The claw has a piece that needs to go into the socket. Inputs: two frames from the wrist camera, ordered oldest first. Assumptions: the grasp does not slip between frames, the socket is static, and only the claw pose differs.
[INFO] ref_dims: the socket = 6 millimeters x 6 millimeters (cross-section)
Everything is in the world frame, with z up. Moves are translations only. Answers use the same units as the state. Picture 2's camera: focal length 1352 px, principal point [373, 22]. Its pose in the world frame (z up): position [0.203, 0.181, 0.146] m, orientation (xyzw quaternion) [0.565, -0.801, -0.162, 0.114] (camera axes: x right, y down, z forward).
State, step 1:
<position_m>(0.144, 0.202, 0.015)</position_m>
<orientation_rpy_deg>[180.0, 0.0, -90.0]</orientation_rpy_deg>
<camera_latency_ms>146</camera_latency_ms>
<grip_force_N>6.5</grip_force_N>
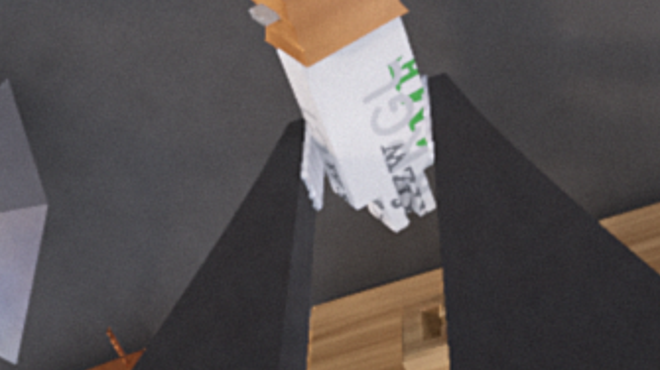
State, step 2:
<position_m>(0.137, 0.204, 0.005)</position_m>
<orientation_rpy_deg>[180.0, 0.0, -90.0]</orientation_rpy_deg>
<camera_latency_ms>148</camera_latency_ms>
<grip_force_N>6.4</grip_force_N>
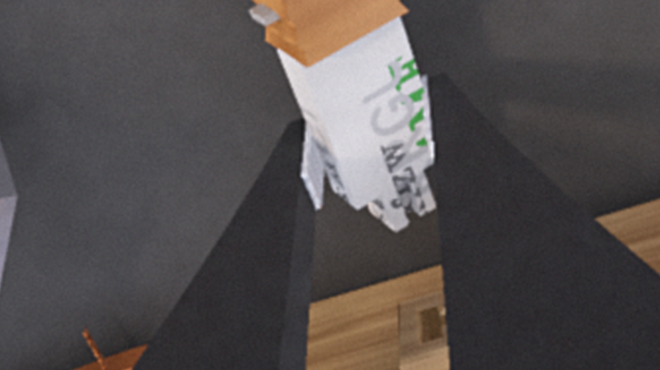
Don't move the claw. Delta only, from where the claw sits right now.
(0.000, 0.000, 0.000)

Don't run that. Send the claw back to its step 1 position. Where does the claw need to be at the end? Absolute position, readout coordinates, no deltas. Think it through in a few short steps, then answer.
Now at (0.137, 0.204, 0.005)
Move by (0.007, -0.002, 0.010)
x: 0.137 + 0.007 = 0.144
y: 0.204 - 0.002 = 0.202
z: 0.005 + 0.010 = 0.015
Answer: (0.144, 0.202, 0.015)
